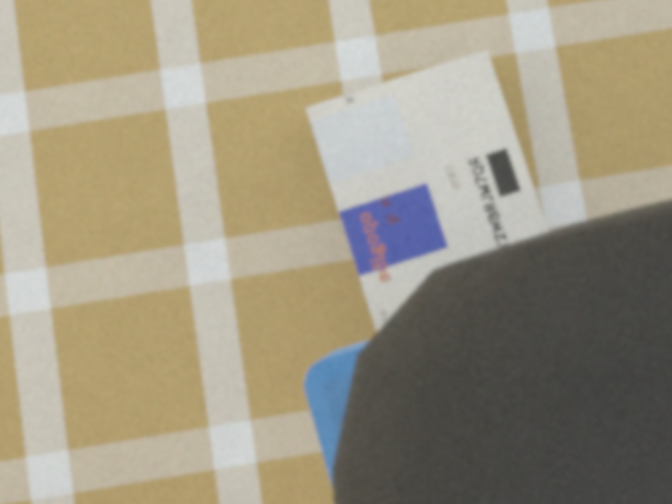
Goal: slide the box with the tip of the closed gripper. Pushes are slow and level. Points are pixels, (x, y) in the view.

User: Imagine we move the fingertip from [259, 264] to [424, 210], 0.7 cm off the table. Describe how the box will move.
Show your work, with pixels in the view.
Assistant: In the view, it goes mostly right.
The center of mass is at [435, 202].
The push's line passes through the center of mass.
Pushing right, through the center of mass, slides it with almost no turn.
Answer: It slides along with almost no turn.
